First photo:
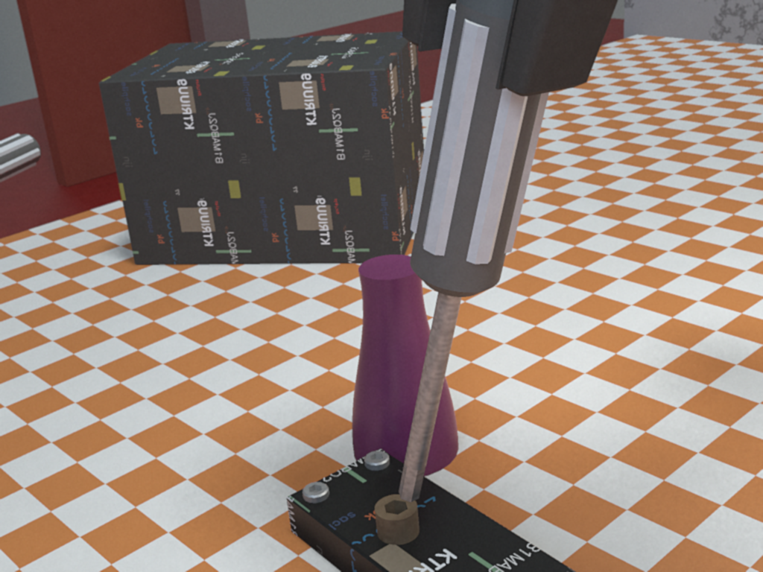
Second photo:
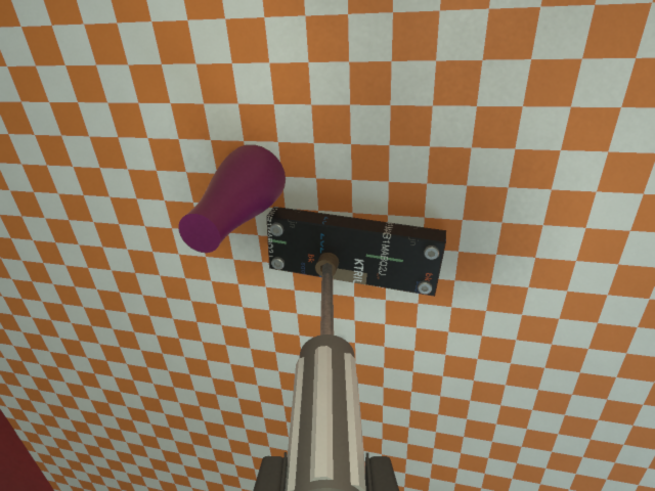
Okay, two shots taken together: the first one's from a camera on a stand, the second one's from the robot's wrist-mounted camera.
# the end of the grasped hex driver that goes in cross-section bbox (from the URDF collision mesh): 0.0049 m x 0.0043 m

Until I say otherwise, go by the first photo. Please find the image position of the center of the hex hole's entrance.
(395, 507)

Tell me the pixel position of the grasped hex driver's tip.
(408, 495)

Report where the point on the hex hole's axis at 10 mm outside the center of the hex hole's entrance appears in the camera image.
(392, 471)

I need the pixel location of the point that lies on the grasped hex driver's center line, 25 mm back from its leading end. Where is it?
(426, 411)

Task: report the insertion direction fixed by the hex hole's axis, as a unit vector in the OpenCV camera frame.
[0.08, 0.91, 0.41]

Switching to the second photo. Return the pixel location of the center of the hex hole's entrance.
(325, 269)

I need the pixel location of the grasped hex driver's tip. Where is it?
(327, 267)

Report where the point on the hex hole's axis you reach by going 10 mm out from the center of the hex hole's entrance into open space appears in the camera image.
(320, 281)

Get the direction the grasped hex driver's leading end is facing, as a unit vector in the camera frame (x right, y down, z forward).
[0.00, -0.45, 0.89]

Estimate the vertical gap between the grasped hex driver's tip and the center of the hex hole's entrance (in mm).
2.3

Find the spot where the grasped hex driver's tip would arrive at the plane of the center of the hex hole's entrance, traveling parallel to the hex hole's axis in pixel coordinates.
(328, 264)

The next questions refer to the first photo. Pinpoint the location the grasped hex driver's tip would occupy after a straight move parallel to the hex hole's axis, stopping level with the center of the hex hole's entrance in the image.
(409, 503)

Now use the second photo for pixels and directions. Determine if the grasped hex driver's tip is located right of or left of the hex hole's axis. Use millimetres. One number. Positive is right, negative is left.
0.3

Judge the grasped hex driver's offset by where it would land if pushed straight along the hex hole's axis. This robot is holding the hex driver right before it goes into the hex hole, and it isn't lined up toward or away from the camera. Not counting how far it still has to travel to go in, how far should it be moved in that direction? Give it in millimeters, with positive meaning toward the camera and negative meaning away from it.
-3.3 mm

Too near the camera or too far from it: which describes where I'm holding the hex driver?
Too near the camera.

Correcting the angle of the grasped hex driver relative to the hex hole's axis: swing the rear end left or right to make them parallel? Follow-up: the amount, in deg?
11° left

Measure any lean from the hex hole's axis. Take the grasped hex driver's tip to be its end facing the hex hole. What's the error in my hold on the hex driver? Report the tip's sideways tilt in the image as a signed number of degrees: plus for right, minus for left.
-11°

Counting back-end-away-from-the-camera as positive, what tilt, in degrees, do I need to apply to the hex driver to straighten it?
10 degrees

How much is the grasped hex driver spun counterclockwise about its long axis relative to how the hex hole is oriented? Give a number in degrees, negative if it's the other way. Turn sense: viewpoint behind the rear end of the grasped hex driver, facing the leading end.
2

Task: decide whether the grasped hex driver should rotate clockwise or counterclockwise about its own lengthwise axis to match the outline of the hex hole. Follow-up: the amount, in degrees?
2° clockwise

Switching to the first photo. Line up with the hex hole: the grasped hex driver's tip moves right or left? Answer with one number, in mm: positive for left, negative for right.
3.2

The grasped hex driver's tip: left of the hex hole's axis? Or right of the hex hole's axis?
right
